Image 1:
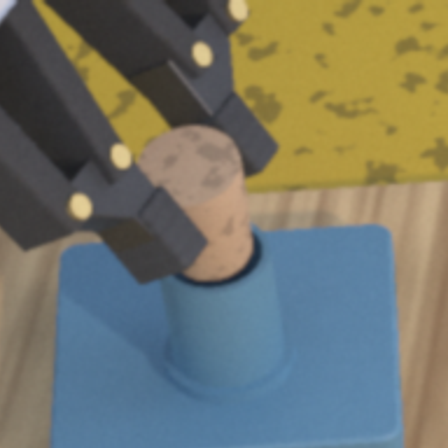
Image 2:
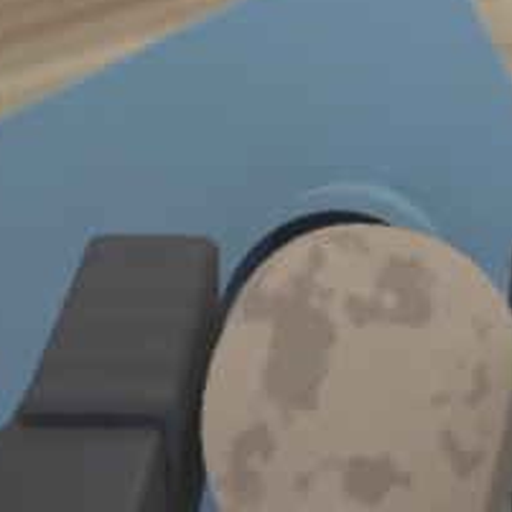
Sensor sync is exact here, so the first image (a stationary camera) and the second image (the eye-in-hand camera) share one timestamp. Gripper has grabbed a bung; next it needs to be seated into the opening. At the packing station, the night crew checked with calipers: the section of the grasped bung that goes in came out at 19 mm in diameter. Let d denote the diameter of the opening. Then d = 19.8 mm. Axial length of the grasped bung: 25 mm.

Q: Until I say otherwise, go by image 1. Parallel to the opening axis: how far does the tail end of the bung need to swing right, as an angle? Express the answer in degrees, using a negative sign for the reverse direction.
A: 4

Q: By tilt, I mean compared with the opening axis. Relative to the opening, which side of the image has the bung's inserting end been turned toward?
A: Right
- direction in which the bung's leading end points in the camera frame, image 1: [0.03, 0.54, 0.84]
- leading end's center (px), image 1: [212, 249]
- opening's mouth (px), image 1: [213, 253]
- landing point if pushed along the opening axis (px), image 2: [333, 337]
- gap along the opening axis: 0.14 cm
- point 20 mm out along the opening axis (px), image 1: [200, 178]
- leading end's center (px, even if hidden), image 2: [332, 340]
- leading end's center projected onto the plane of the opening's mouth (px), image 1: [213, 254]
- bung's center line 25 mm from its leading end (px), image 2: [371, 403]

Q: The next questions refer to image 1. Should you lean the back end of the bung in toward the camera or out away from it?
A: away
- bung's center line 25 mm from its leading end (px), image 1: [188, 167]
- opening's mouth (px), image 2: [332, 337]

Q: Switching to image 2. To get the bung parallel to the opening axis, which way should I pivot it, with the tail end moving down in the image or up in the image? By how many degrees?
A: down, 1°

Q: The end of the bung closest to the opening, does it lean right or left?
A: It leans left.
